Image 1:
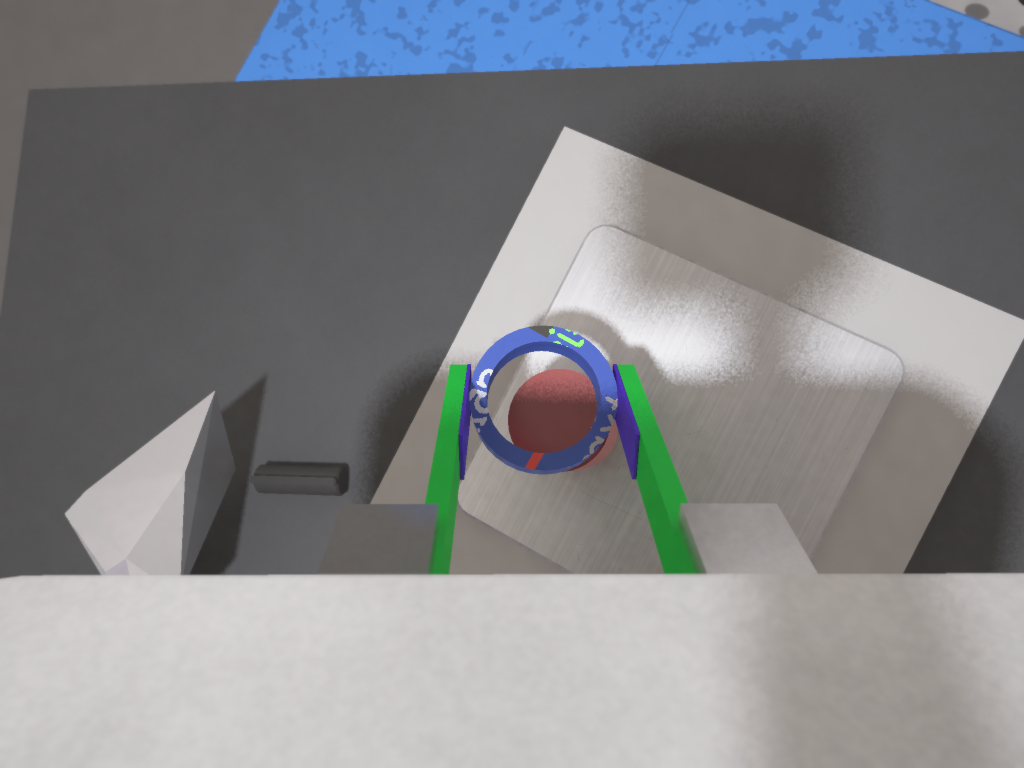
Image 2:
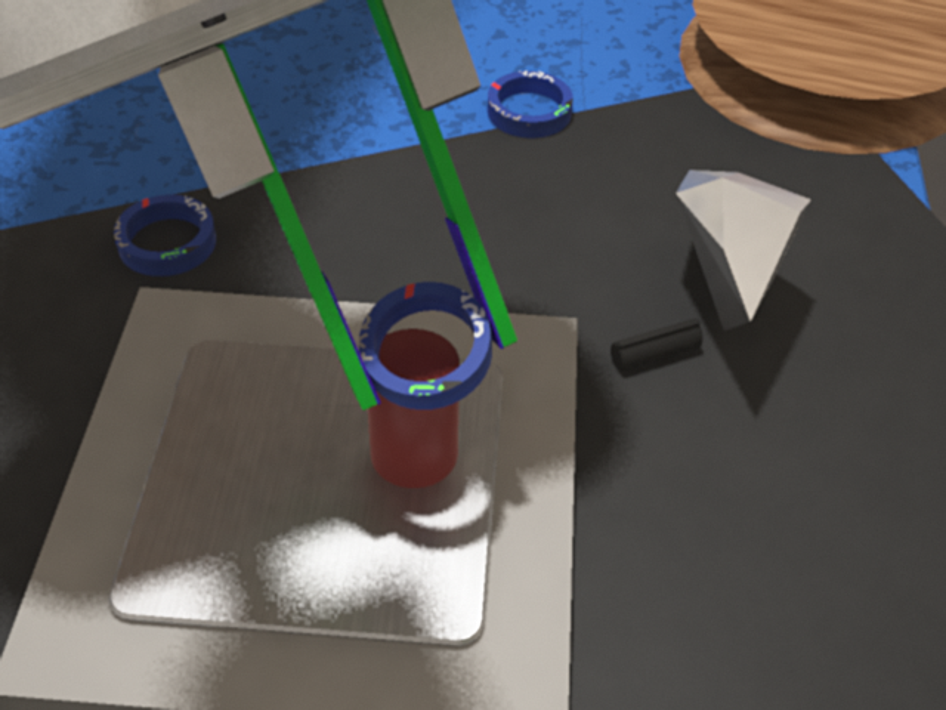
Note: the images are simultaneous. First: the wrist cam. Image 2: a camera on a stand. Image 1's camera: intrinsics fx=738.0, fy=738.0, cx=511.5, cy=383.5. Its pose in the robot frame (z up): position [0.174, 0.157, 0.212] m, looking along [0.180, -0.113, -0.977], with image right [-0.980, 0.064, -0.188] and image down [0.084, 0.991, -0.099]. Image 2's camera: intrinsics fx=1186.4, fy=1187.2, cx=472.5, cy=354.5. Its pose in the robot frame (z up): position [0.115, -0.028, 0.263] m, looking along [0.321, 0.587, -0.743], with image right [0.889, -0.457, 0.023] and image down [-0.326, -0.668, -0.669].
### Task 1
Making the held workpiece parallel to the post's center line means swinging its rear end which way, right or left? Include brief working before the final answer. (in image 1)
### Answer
Leading end at [542, 403]
10 mm back along its center line: [544, 393]
If it were straight, that would be at [534, 400]
The difference has a component of 9.2 px right
At about 4.84 px/mm, that's 9.2 / 4.84 = 1.9 mm
Its rear end leans asin(1.9 / 10) = 11° that way, so its leading end points left
=> Left
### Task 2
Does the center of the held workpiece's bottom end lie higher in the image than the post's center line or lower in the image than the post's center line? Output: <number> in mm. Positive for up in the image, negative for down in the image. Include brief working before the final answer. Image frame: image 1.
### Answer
Leading end at [542, 403], post at [558, 420]
Gap along the axis ≈ 5.8 mm
Pushed straight on, it lands at [545, 405]
Its miss has a component of 14.6 px up in the image
Scale that way ≈ 4.44 px/mm
Offset = 14.6 / 4.44 = 3.3 mm
=> 3.3
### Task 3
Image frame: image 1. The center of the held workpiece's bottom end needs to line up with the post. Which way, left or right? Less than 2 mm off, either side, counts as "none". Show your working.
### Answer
Leading end at [542, 403], post at [558, 420]
Gap along the axis ≈ 5.8 mm
Pushed straight on, it lands at [545, 405]
Its miss has a component of 12.6 px left
Scale that way ≈ 4.42 px/mm
Offset = 12.6 / 4.42 = 2.9 mm
=> Right
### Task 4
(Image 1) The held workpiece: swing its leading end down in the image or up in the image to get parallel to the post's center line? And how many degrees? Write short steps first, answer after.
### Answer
Leading end at [542, 403]
10 mm back along its center line: [544, 393]
If it were straight, that would be at [534, 400]
The difference has a component of 6.6 px up in the image
At about 4.88 px/mm, that's 6.6 / 4.88 = 1.4 mm
Its rear end leans asin(1.4 / 10) = 8° that way, so its leading end points down in the image
=> Up, 8 degrees
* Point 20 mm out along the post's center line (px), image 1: [545, 414]
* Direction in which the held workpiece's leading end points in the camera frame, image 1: [0.00, 0.24, 0.97]
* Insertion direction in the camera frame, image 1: [0.19, 0.10, 0.98]
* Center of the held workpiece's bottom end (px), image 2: [428, 353]
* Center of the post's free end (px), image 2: [412, 363]
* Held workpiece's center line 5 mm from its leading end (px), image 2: [425, 342]
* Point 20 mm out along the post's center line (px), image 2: [411, 305]
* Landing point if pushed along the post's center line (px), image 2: [428, 369]
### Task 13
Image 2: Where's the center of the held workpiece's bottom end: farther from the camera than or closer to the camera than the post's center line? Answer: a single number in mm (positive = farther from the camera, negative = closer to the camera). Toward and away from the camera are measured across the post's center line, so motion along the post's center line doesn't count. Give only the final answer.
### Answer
-2.0
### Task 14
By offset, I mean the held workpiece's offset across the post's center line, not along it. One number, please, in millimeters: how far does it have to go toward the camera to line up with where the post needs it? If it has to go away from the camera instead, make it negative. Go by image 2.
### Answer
-2.0 mm
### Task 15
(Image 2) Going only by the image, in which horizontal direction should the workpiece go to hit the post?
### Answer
Leftward
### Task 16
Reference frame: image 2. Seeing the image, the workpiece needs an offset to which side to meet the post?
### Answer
The left
